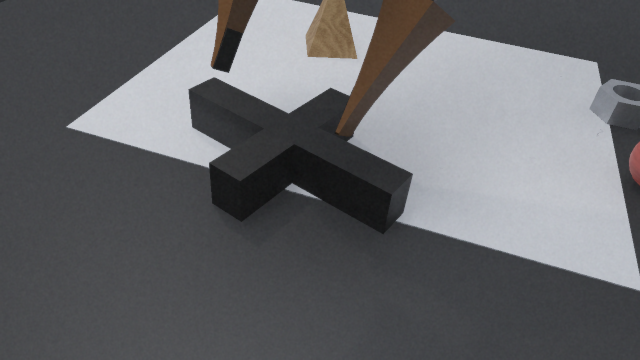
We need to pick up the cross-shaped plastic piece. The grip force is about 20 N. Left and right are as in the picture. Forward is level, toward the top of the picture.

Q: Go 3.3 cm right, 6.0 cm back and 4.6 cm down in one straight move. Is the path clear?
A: No.
